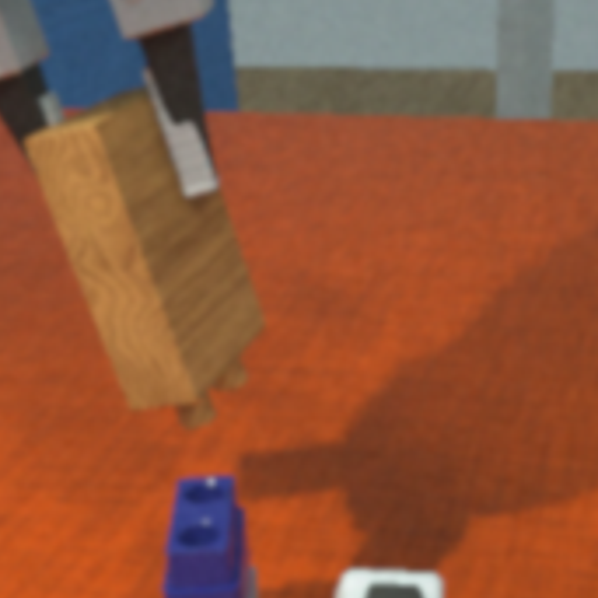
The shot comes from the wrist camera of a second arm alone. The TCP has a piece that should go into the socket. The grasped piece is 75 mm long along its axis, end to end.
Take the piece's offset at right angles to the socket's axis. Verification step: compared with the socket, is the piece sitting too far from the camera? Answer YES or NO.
YES

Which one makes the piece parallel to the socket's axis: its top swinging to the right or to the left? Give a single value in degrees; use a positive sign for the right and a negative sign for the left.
13

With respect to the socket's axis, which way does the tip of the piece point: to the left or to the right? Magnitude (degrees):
13° right

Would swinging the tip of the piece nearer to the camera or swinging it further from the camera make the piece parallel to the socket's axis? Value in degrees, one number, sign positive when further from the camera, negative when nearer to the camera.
5

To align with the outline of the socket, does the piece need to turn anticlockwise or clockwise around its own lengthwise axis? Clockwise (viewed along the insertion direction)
Anticlockwise

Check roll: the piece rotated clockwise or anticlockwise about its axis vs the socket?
Clockwise

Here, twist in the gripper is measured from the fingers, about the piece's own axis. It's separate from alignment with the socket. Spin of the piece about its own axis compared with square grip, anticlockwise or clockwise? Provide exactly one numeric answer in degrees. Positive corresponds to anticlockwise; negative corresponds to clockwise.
-21
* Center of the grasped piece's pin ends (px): x=215, y=403
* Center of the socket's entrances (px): x=201, y=511
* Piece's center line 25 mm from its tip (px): x=182, y=311
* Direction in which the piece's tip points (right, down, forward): [0.26, 0.88, 0.41]
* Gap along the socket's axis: 26.5 mm
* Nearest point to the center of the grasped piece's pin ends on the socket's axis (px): x=189, y=419
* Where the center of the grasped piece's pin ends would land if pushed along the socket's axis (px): x=226, y=493
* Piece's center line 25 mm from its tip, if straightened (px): x=205, y=310
